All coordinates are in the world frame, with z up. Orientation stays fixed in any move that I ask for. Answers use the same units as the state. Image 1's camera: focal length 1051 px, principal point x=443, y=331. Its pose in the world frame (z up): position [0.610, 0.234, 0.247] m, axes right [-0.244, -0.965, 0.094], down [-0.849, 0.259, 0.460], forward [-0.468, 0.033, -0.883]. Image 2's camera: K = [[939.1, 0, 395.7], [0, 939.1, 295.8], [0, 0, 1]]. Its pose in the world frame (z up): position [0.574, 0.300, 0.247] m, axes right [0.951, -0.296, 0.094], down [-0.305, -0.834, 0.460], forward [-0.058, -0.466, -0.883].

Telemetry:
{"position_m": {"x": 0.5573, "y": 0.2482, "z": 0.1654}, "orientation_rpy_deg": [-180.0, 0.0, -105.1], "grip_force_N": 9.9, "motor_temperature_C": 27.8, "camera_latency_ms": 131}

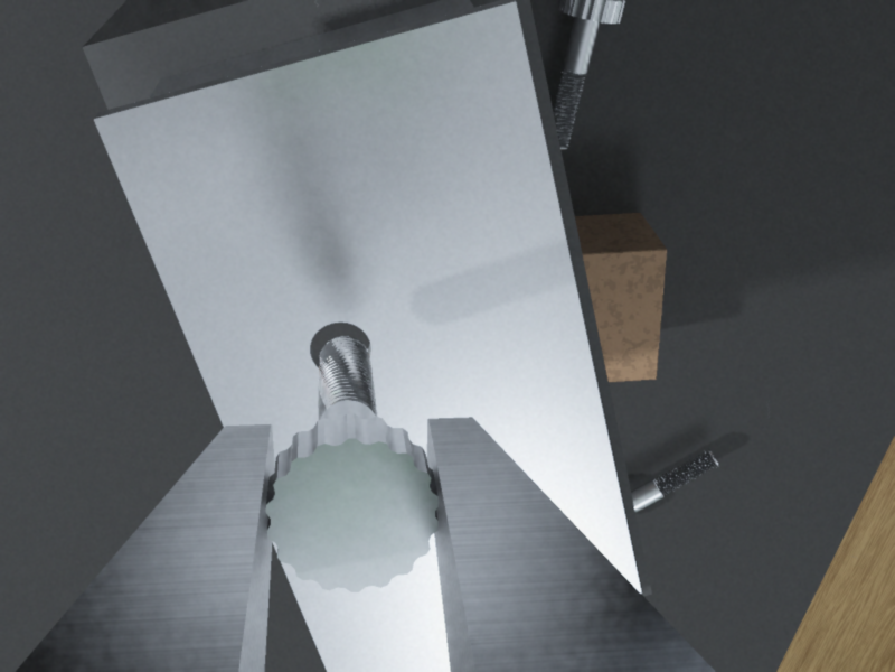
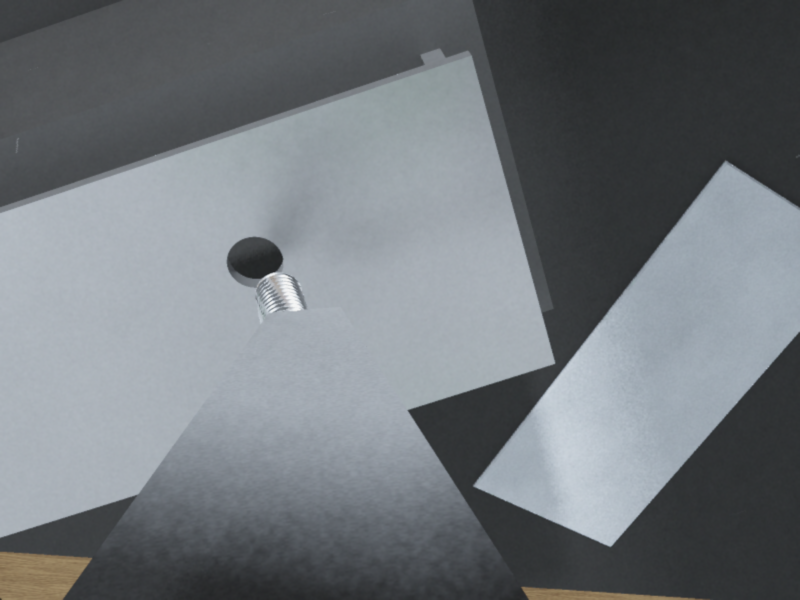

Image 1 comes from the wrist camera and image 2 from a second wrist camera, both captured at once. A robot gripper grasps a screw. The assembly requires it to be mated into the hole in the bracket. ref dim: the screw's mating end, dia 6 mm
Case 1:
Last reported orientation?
[-180.0, 0.0, -105.1]
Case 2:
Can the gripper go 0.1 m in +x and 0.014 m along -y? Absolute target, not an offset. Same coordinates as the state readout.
{"x": 0.6573, "y": 0.2342, "z": 0.1654}
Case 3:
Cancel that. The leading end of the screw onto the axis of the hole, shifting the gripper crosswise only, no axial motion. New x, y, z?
{"x": 0.5544, "y": 0.2495, "z": 0.1654}
